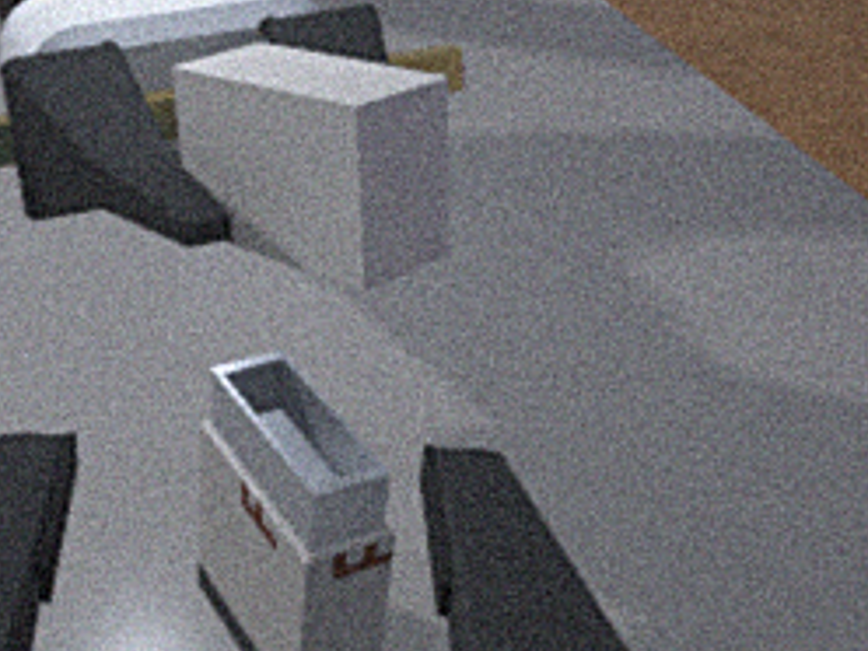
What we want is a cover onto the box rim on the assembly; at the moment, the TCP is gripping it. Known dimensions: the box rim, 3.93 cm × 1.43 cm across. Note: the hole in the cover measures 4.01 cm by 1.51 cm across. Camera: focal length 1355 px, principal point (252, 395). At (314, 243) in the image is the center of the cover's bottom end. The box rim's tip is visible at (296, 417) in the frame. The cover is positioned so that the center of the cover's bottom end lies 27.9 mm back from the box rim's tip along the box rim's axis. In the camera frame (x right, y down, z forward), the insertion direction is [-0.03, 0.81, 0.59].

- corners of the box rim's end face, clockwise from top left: (211, 367), (281, 350), (390, 473), (314, 496)
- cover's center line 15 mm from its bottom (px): (308, 157)
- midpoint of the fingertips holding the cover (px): (315, 213)
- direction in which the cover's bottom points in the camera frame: [0.08, 0.89, 0.45]
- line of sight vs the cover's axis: 69°
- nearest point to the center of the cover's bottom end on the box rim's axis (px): (305, 280)
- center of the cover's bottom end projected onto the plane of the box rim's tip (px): (305, 378)
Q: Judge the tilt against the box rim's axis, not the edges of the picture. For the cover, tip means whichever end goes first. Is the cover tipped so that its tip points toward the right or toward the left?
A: Its tip points toward the right.
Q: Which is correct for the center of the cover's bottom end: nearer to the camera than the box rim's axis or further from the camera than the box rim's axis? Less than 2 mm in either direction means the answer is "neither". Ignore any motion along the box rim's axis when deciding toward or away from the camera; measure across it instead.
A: further
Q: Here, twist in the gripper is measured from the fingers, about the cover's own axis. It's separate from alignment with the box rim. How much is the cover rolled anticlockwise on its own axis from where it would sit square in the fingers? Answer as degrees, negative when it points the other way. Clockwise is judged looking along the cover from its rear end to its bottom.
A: 23
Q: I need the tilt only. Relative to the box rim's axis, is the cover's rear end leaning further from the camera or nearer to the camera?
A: further
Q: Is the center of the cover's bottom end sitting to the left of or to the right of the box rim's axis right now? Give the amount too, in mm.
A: right, 1.1 mm
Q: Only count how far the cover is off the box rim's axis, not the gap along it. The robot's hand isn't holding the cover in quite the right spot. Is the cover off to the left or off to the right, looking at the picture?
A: It's off to the right.
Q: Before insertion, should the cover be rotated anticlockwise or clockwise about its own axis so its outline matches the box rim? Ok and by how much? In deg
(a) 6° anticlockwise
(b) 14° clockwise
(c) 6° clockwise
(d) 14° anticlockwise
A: b
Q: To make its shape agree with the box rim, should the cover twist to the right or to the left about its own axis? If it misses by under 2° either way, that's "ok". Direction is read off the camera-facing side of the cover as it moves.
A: left
